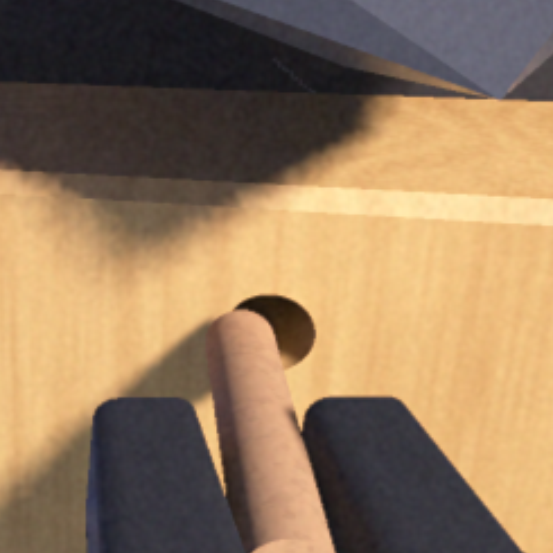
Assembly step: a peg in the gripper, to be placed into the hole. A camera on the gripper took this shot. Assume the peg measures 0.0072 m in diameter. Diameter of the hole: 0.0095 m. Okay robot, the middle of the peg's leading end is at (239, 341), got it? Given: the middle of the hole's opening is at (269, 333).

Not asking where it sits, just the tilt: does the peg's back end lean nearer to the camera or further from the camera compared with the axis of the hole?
Nearer
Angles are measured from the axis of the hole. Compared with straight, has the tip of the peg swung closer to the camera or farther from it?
farther
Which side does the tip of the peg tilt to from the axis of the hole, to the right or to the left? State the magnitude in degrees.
Left, 6°
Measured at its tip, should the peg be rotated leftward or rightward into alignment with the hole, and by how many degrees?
Rightward, 6°
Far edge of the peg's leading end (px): (239, 372)
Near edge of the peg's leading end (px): (240, 310)
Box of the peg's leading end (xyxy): [205, 310, 274, 372]
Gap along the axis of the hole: 2.3 mm
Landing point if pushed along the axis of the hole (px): (240, 331)
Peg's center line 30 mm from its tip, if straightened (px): (229, 519)
